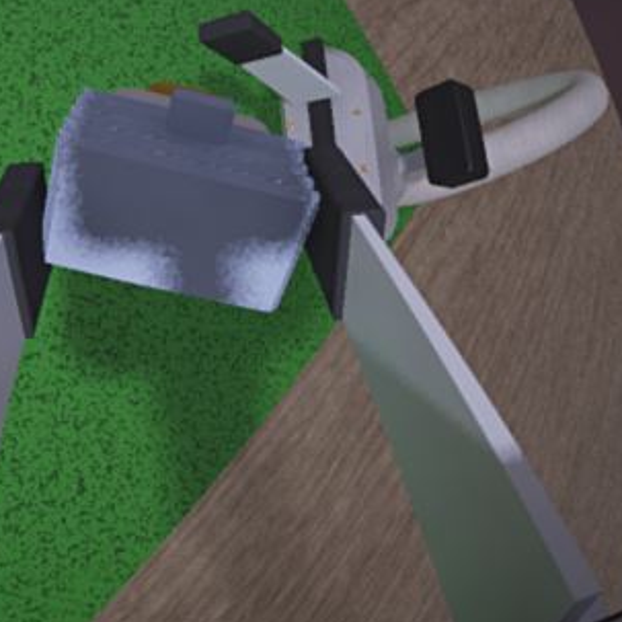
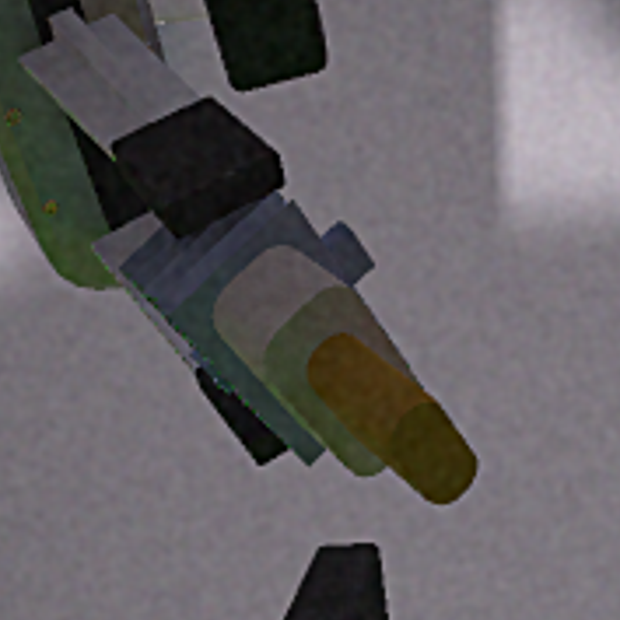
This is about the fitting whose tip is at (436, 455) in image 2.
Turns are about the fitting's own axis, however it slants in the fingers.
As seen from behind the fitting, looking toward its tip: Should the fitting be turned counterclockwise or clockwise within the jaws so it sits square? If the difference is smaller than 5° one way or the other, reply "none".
Counterclockwise

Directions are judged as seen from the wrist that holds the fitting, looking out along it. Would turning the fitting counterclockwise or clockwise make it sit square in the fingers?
Counterclockwise
